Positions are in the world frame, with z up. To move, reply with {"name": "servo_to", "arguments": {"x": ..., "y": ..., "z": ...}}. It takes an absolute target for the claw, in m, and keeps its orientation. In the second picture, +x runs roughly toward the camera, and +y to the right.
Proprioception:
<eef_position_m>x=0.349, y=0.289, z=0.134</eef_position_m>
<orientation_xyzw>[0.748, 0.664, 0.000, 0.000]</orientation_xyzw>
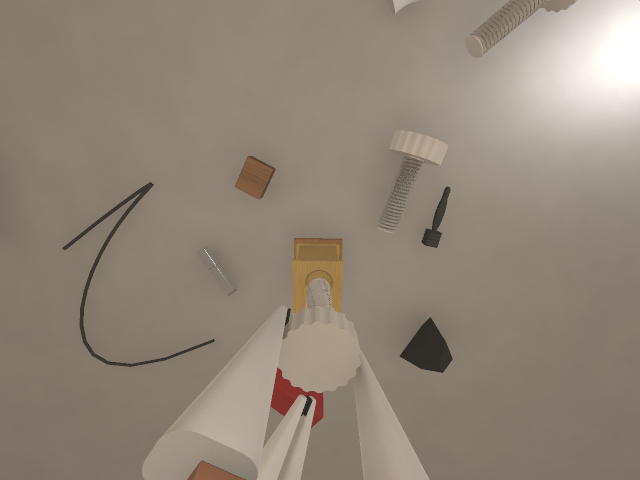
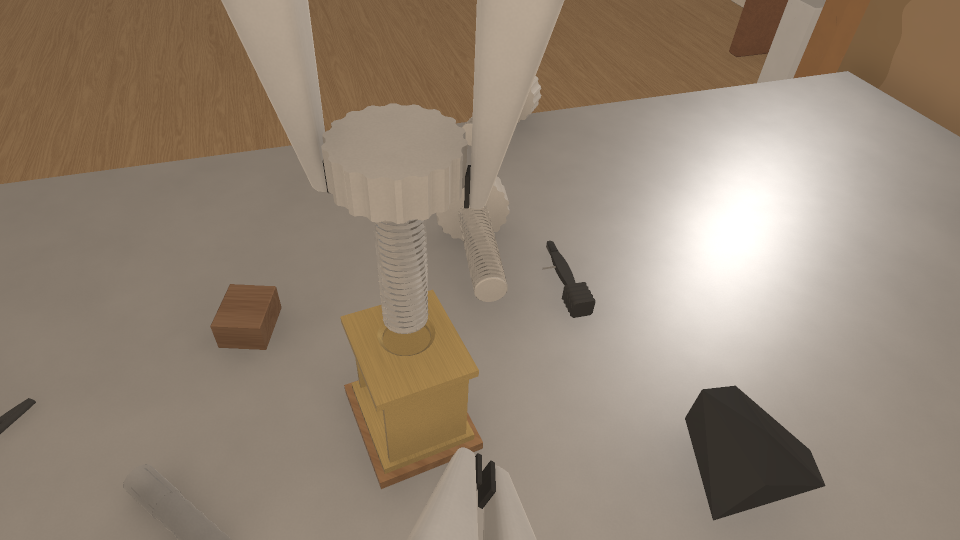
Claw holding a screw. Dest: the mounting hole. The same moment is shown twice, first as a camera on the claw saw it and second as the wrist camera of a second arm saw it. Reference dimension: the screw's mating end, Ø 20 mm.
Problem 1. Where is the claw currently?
x=0.349, y=0.289, z=0.134
